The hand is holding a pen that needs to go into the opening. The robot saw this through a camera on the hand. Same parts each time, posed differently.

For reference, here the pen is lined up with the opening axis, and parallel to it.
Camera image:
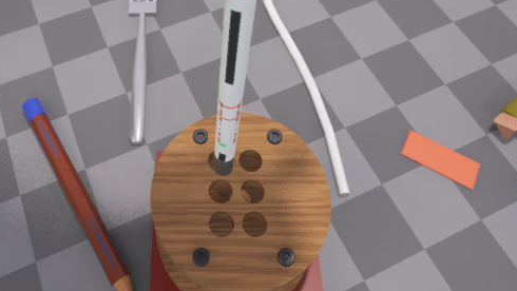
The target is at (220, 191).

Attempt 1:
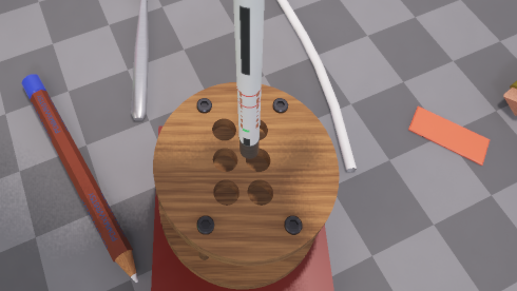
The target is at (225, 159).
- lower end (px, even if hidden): (249, 150)

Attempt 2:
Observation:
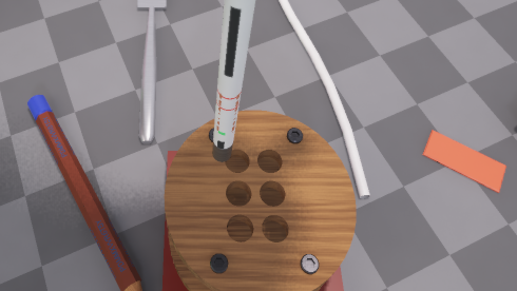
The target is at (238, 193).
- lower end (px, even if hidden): (221, 153)

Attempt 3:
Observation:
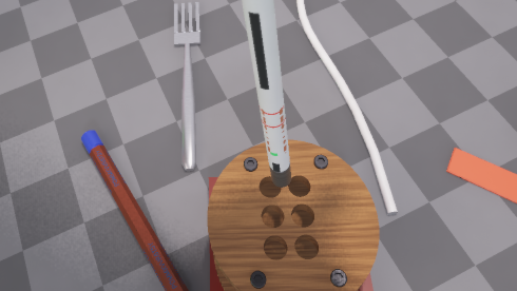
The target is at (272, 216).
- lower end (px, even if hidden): (281, 178)
